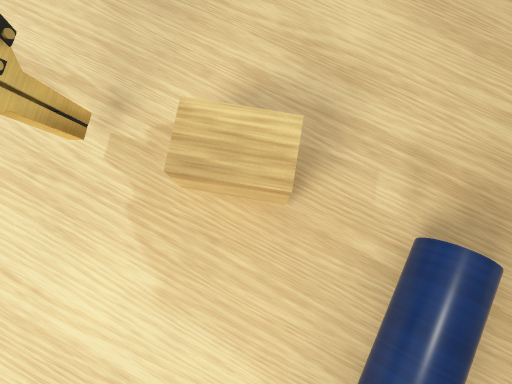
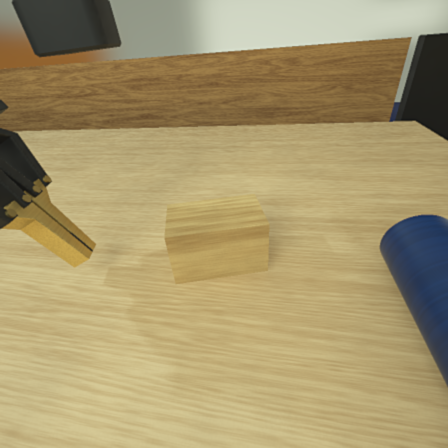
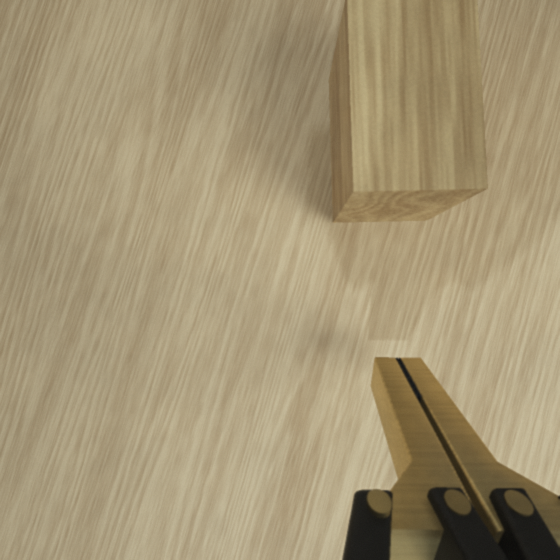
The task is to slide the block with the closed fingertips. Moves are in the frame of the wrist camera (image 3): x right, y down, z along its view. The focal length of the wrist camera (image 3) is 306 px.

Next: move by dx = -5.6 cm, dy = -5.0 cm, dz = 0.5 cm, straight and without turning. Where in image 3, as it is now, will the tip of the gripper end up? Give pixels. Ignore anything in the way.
(238, 231)

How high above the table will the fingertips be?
1.6 cm

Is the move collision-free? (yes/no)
yes

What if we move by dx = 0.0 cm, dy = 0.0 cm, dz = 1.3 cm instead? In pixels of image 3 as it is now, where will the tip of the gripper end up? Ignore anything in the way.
(382, 362)

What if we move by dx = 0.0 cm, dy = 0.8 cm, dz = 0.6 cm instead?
(389, 388)
